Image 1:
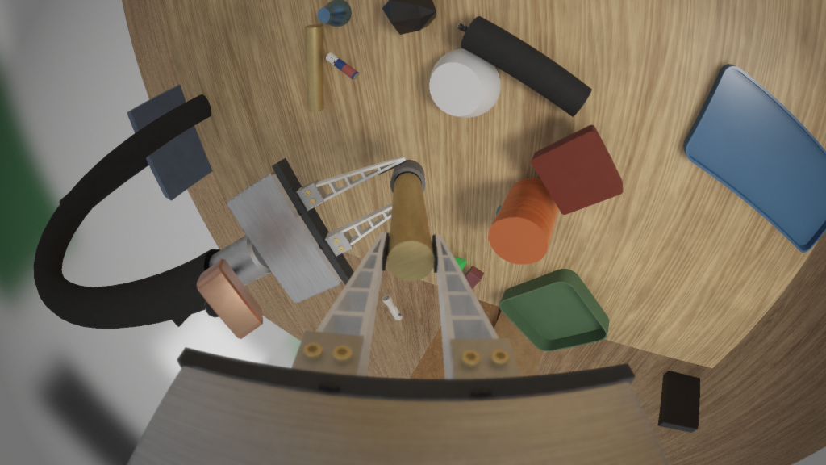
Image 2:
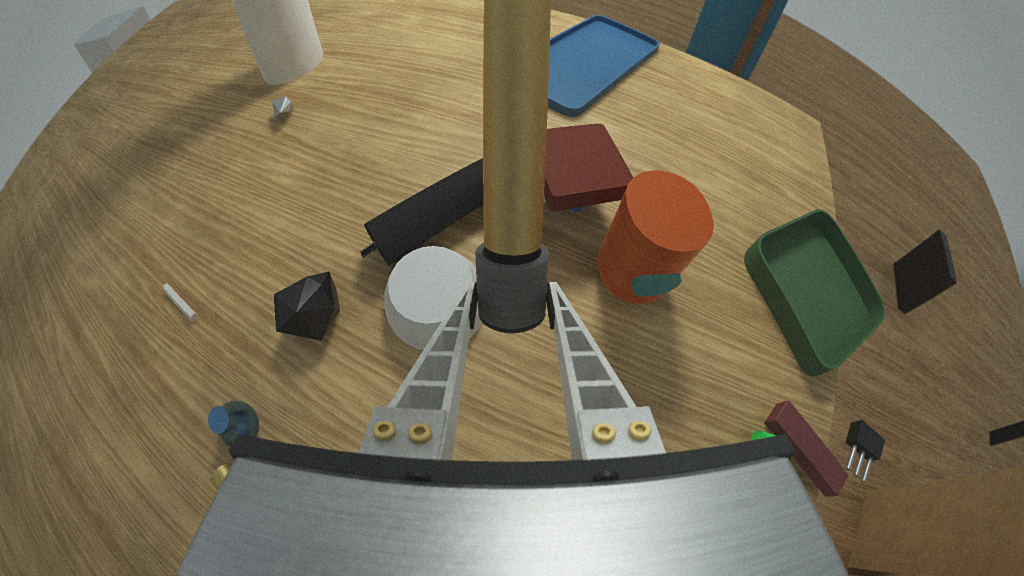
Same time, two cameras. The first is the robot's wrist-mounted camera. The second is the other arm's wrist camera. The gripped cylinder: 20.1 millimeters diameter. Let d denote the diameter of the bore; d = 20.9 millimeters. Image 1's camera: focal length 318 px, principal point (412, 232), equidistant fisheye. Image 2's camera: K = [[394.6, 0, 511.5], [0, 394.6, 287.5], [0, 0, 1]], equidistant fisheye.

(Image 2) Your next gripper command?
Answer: It's lined up and straight, so slide it straight in.
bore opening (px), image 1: (407, 184)
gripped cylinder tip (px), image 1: (407, 186)
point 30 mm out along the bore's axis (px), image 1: (406, 198)
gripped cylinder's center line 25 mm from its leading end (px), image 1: (408, 197)
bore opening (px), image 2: (512, 250)
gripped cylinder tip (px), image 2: (512, 242)
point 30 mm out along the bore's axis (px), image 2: (512, 168)
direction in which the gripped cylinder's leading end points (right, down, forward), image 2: [-0.02, 0.86, 0.50]
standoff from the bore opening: 3 mm
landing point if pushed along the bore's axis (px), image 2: (512, 250)
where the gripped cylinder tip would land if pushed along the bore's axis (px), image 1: (407, 184)
